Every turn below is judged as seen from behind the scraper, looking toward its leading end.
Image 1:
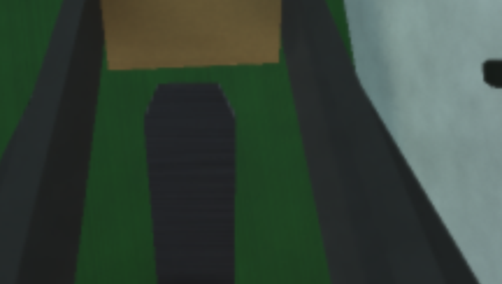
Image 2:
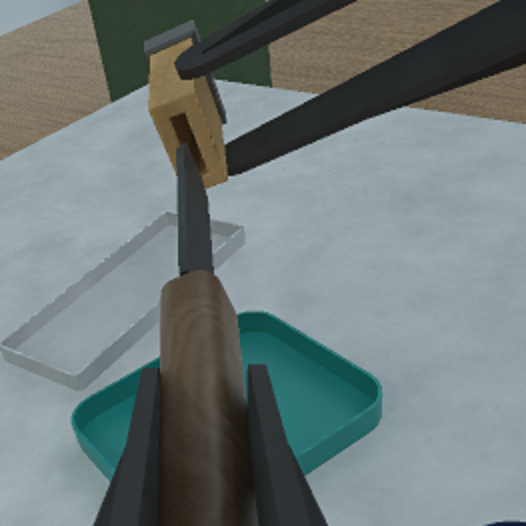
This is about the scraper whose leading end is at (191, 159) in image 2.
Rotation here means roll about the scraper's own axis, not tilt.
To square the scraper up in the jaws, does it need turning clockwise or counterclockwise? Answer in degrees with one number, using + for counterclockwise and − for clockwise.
-21
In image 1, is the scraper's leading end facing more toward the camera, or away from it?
Toward
